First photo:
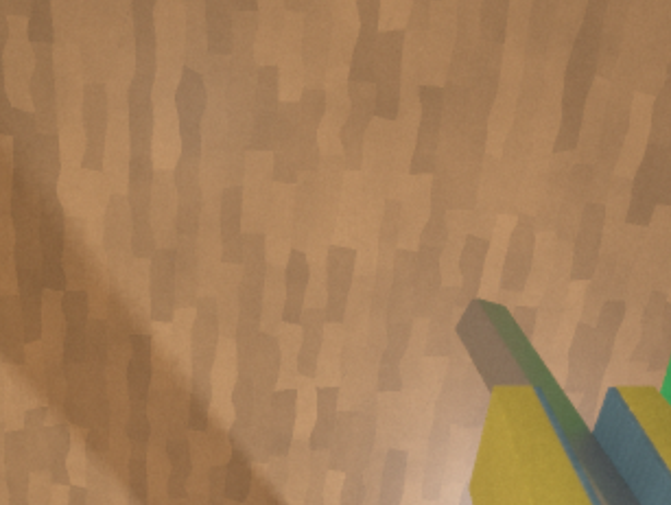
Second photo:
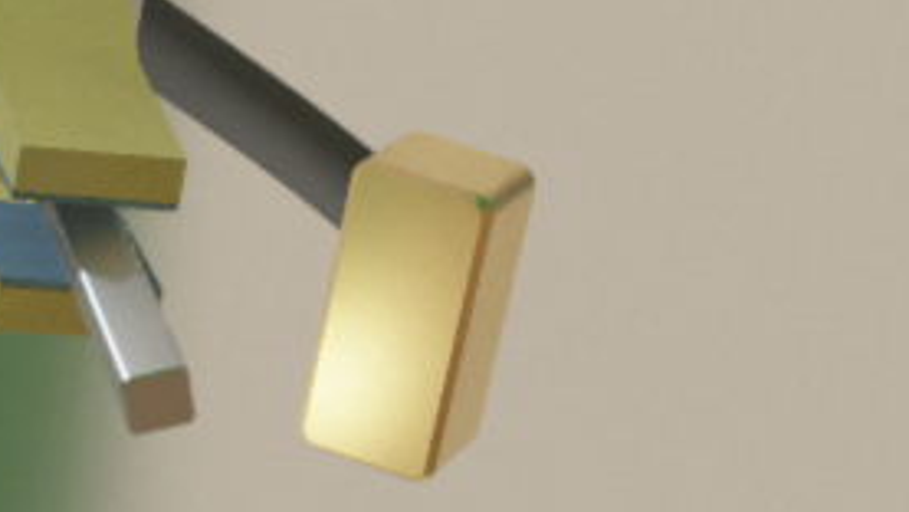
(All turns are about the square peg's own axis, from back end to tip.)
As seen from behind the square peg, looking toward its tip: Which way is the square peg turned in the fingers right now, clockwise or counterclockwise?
clockwise
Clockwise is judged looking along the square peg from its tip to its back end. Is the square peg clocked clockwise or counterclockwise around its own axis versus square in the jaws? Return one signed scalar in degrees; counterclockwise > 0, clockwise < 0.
19
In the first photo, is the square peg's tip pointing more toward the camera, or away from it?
away
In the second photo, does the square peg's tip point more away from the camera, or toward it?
toward
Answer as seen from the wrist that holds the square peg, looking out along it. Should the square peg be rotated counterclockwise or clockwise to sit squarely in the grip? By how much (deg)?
19 deg counterclockwise
